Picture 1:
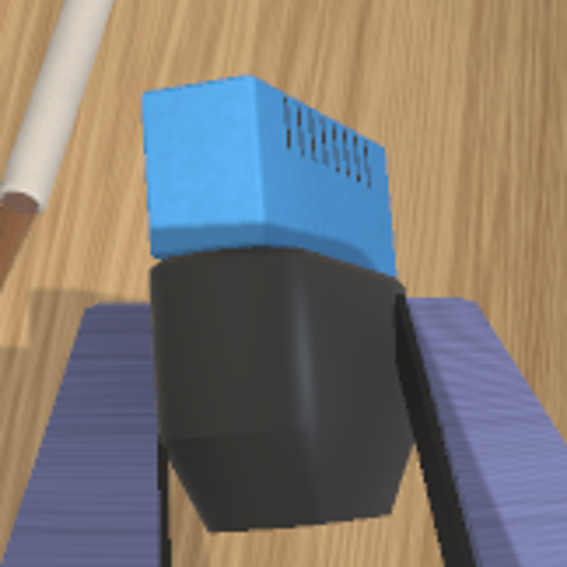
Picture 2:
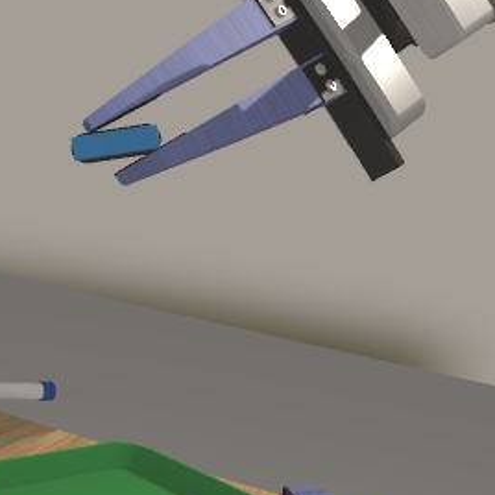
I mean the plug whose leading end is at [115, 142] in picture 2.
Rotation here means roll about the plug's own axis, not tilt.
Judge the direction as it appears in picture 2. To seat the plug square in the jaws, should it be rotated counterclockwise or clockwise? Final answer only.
counterclockwise
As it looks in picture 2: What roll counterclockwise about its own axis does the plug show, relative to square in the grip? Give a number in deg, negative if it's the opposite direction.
-24
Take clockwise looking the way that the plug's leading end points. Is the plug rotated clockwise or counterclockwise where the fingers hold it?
counterclockwise
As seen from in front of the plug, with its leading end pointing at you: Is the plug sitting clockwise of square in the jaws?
yes
